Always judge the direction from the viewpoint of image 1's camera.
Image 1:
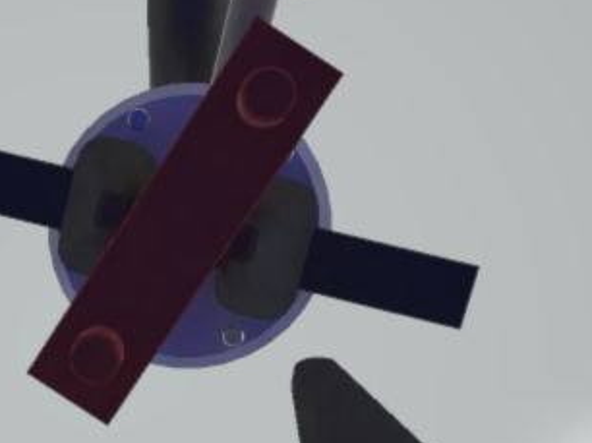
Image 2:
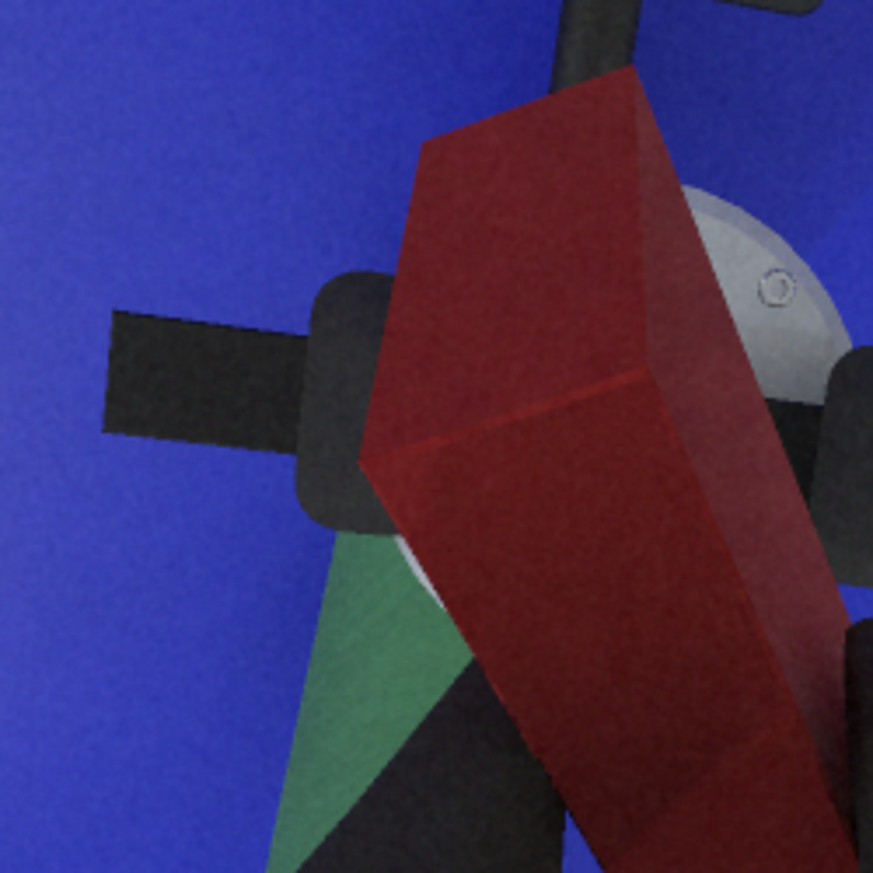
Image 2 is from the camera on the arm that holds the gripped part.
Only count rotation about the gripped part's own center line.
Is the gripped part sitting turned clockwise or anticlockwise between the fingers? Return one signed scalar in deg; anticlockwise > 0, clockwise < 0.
-19
